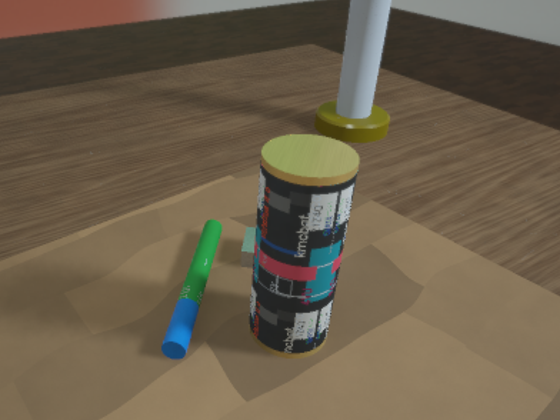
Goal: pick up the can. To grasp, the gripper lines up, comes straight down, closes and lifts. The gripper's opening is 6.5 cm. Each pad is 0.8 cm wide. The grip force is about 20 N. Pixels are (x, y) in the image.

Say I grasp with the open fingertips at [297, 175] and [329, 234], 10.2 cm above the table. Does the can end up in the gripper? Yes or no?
Yes
